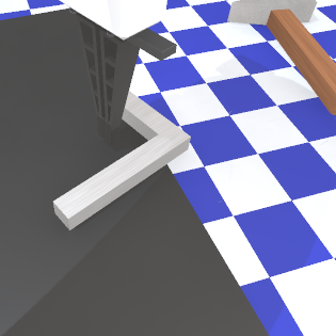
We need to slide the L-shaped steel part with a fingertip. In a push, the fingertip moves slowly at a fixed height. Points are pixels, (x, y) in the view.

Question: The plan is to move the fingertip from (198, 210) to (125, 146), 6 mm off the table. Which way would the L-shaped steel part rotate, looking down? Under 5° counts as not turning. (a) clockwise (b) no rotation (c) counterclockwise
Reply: b
